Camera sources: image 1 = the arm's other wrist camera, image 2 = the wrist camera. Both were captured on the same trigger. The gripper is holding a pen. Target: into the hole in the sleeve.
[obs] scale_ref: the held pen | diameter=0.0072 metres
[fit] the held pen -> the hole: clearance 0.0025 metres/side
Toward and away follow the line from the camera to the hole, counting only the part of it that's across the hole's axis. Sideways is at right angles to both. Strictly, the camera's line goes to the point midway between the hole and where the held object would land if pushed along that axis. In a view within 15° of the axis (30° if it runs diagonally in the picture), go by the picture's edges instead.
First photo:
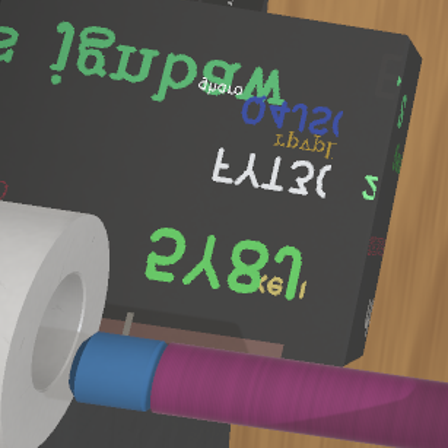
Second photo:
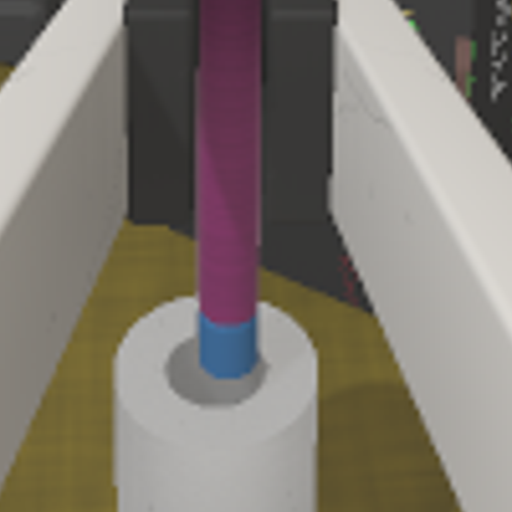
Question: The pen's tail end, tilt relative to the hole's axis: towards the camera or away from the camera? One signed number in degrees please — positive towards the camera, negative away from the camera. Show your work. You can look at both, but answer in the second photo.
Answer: Leading end at (228, 363)
30 mm back along its center line: (229, 155)
If it were straight, that would be at (229, 155)
The difference has a component of 0.0 px away from the camera
At about 5.62 px/mm, that's 0.0 / 5.62 = 0.0 mm
Its tail end leans asin(0.0 / 30) = 0° that way
So: 0
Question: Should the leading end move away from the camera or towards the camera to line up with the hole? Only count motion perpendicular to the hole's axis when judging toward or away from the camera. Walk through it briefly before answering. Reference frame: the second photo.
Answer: The second photo: leading end at (228, 363), hole at (216, 367)
The first photo: leading end at (80, 365), hole at (59, 330)
Let g be the gap along the axis, d the offset away from the second photo's camera, and s the offset to the right in the second photo
s ≈ 1.5 mm
In the second photo it looks 0.4 mm out along the axis: 0.72 g + 0.69 d = 0.4
In the first photo it looks 2.9 mm out along the axis: 0.94 g + 0.26 d + 0.2 s = 2.9
Solving: g = 3.7 mm, d = -3.2 mm
So: away
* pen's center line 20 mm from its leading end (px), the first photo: (266, 392)
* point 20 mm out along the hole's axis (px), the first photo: (242, 357)
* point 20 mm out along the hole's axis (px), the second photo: (216, 234)
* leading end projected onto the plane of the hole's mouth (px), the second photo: (228, 387)
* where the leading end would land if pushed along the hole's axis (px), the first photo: (45, 360)
